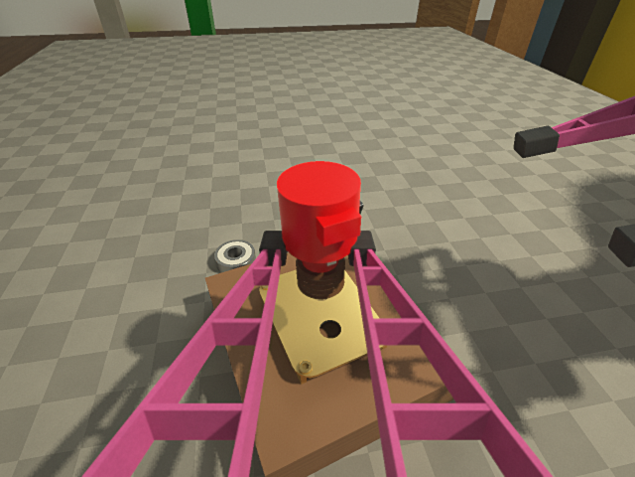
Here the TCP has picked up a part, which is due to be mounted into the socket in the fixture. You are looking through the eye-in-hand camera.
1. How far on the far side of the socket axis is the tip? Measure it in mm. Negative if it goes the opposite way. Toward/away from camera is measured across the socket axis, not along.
-0.5
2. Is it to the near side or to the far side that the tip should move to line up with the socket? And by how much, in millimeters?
0.5 mm to the far side
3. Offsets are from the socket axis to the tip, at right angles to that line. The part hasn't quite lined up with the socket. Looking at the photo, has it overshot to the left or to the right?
It has overshot to the left.
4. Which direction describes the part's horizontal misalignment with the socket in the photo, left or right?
Left
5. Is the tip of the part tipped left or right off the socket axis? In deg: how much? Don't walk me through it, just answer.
1.4 degrees right
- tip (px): (321, 295)
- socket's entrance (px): (330, 328)
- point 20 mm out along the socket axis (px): (331, 305)
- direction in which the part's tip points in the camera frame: [0.02, 0.76, 0.65]
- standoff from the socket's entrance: 28.6 mm
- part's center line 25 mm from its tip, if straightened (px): (321, 258)
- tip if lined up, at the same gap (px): (331, 294)
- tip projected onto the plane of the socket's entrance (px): (320, 329)
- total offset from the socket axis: 5.4 mm
